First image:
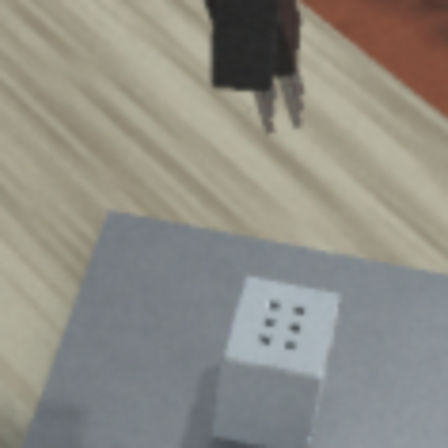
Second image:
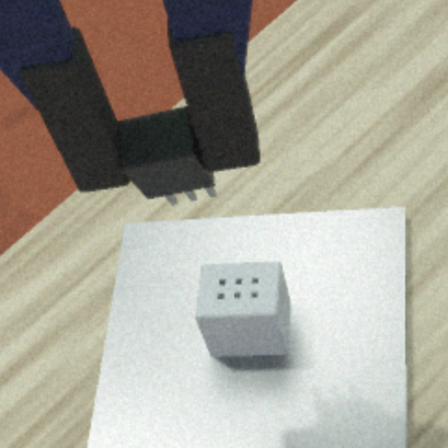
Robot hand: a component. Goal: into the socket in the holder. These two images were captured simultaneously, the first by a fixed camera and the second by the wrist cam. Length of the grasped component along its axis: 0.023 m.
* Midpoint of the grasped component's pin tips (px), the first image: (285, 111)
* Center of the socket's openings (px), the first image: (282, 324)
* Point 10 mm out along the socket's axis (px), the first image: (290, 271)
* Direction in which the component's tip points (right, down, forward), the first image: [0.33, 0.70, 0.63]
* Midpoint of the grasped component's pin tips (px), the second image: (192, 188)
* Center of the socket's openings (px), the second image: (238, 288)
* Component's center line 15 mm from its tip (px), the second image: (168, 156)
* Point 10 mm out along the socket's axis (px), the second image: (228, 259)
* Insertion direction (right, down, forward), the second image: [0.18, 0.47, 0.86]
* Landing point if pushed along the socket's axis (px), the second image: (231, 303)
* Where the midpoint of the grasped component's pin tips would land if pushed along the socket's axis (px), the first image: (257, 314)

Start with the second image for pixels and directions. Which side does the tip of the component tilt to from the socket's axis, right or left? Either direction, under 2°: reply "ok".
Right

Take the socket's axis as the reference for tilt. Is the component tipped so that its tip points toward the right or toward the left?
Its tip points toward the right.

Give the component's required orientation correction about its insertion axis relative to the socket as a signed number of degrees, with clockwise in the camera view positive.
8°

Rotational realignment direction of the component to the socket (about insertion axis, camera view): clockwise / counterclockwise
clockwise

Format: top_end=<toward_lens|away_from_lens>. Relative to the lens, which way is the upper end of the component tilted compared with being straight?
top_end=toward_lens

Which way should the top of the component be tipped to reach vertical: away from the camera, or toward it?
away

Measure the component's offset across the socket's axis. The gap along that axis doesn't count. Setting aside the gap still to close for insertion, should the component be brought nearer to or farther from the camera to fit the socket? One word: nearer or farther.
farther

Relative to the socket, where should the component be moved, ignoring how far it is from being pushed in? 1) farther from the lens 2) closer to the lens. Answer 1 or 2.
1
